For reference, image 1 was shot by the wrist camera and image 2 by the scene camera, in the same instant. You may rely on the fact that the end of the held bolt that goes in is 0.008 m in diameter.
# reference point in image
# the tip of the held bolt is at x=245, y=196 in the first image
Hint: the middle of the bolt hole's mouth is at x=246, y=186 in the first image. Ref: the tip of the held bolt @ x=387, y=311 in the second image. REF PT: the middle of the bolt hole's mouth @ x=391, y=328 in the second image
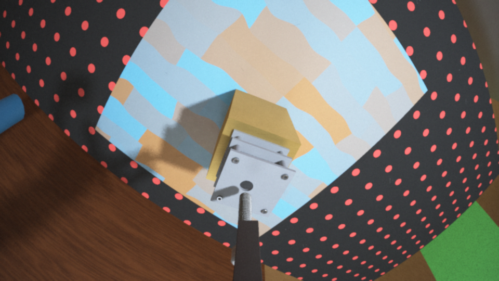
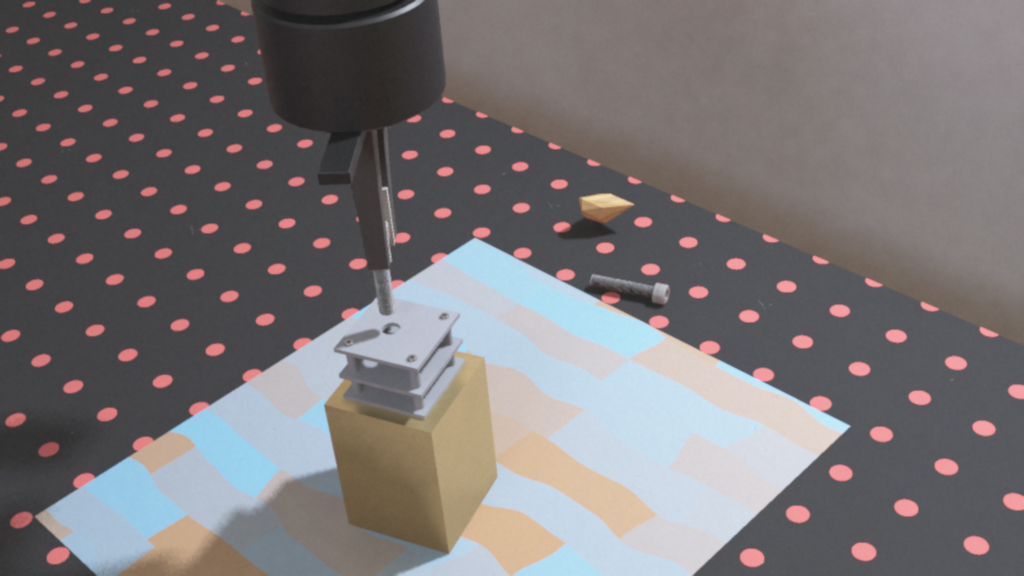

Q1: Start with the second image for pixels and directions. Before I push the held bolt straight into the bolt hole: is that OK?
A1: Yes. It's lined up and straight, so slide it straight in.
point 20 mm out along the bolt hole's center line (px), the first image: x=245, y=206
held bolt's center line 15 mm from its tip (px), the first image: x=245, y=213
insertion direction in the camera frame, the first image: [0.01, -0.45, 0.90]
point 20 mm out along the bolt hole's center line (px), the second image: x=385, y=295
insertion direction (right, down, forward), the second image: [0.08, 0.80, 0.60]
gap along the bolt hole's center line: 11 mm
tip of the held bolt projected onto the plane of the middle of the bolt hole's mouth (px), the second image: x=390, y=328
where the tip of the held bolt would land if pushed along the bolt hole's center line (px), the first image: x=245, y=186
